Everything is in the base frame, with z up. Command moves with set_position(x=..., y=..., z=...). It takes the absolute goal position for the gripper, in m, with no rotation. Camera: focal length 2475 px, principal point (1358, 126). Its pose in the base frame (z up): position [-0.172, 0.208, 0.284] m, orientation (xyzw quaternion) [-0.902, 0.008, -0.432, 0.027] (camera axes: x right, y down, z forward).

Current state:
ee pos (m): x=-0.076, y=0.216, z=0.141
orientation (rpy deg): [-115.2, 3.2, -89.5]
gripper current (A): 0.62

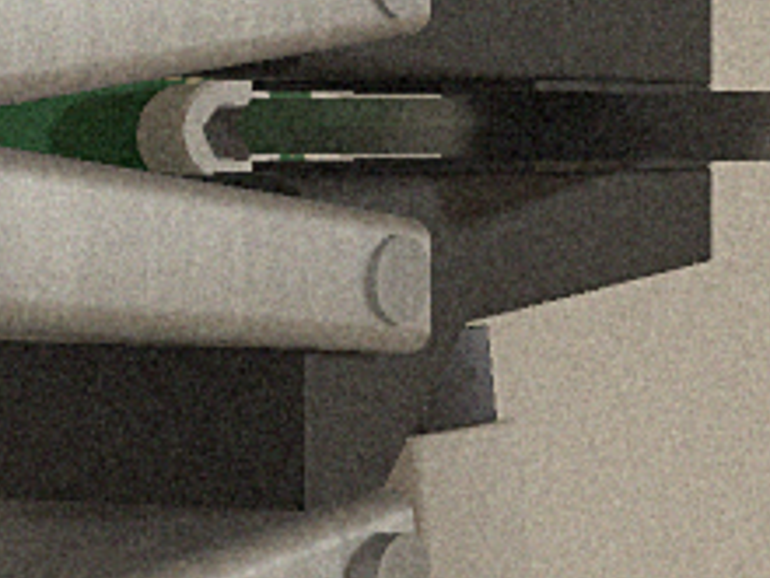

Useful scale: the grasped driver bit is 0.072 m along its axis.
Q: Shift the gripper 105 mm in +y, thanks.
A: set_position(x=-0.076, y=0.321, z=0.141)

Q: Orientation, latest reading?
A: [-115.2, 3.2, -89.5]

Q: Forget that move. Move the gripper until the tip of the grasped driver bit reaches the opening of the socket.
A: set_position(x=-0.075, y=0.216, z=0.134)
